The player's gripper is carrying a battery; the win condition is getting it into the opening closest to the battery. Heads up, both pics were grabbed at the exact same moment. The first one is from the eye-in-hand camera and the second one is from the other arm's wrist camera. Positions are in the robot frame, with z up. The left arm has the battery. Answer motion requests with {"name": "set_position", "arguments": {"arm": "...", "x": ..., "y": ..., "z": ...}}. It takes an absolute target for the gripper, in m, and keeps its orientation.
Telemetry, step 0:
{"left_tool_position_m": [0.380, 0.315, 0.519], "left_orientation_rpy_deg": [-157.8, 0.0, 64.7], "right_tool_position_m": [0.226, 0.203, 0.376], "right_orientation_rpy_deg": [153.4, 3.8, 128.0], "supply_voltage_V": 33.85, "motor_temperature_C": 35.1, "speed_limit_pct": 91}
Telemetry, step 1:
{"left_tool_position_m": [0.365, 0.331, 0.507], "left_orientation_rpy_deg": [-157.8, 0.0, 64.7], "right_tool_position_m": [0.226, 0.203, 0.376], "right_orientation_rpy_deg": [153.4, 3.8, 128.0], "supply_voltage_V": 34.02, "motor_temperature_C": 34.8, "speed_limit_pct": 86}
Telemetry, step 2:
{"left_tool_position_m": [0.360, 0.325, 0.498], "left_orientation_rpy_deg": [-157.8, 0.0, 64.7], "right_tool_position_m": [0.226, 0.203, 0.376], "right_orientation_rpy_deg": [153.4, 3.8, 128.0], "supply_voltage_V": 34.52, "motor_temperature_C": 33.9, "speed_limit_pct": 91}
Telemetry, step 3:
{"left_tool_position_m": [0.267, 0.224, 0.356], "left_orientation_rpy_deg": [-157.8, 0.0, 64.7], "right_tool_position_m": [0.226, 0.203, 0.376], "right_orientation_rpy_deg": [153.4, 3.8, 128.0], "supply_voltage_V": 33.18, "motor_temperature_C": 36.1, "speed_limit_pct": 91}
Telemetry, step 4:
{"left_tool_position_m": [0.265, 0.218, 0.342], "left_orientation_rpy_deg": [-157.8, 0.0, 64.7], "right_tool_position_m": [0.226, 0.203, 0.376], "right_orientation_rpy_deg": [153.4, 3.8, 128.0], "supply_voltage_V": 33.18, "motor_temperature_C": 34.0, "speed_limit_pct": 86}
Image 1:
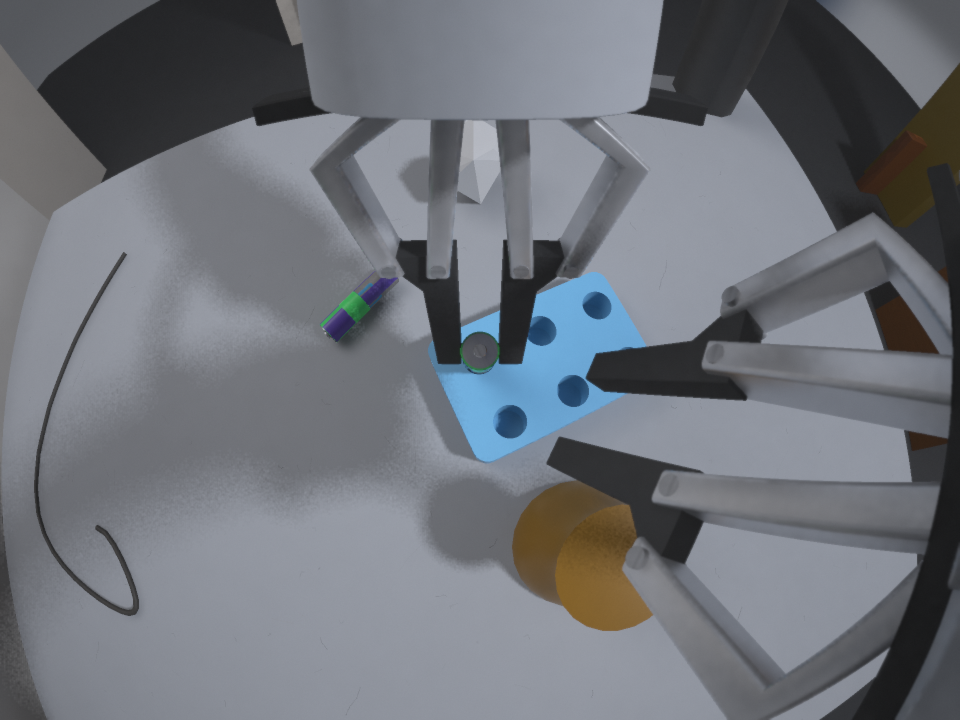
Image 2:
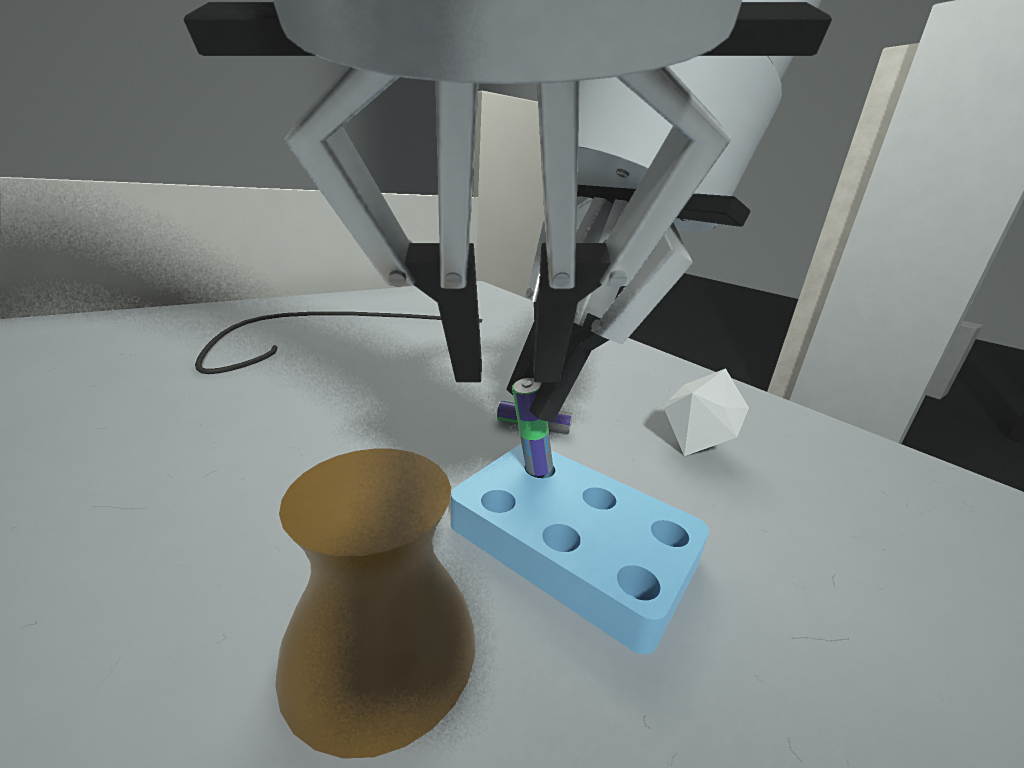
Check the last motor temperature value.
34.0 C
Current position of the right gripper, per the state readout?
[0.226, 0.203, 0.376]
